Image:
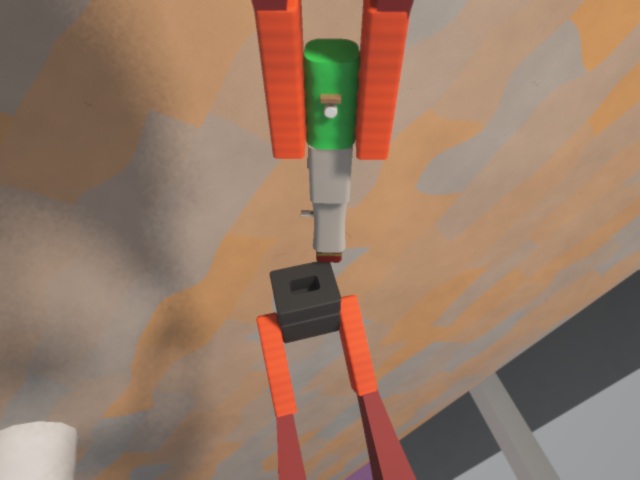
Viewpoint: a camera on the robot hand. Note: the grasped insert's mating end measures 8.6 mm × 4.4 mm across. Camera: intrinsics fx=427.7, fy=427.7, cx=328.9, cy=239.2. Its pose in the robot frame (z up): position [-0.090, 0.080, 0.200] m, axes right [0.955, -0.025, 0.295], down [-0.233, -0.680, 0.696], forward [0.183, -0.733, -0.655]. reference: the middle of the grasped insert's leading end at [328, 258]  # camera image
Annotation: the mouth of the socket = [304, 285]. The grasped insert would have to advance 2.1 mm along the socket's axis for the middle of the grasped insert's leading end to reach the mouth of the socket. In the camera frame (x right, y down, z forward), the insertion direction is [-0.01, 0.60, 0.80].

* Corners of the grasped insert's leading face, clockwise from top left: [318, 253], [339, 253], [339, 262], [318, 262]
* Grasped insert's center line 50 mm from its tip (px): [330, 141]
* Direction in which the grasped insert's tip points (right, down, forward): [-0.01, 0.60, 0.80]
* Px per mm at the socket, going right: 3.1
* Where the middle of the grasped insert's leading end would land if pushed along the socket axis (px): [328, 261]
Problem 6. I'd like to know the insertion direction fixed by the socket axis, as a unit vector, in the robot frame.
[0.00, -0.99, -0.11]
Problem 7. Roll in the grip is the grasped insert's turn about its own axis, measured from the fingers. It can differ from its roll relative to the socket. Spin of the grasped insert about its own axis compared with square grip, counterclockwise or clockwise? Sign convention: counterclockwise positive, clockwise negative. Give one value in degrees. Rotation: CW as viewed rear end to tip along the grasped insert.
-0.5
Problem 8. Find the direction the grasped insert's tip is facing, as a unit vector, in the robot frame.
[0.00, -0.99, -0.11]
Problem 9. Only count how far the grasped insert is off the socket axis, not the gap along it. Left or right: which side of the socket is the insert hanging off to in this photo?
right
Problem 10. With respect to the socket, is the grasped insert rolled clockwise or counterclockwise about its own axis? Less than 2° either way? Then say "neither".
Clockwise
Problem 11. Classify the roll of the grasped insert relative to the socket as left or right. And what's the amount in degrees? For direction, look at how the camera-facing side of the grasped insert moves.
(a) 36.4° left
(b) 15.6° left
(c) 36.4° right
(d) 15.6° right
b
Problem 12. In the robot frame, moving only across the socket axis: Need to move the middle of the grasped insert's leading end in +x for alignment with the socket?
No
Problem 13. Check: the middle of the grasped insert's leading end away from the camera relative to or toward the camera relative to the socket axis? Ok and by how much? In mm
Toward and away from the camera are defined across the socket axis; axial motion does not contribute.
Away, 9.0 mm
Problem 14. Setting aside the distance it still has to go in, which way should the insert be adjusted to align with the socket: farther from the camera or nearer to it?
Nearer
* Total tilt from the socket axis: 0.1°
